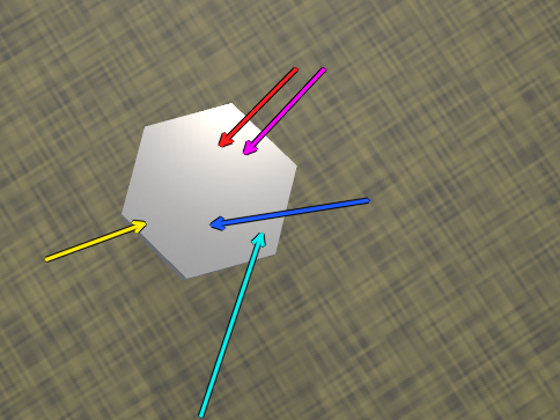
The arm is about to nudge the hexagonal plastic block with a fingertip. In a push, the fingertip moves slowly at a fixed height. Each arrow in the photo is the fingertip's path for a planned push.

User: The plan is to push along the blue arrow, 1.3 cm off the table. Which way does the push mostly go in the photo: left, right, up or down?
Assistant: left

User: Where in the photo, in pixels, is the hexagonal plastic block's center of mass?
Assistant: (205, 197)

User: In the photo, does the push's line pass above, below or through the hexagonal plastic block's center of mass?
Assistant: Below it

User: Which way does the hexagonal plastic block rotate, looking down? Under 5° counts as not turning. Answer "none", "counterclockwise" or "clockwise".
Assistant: clockwise
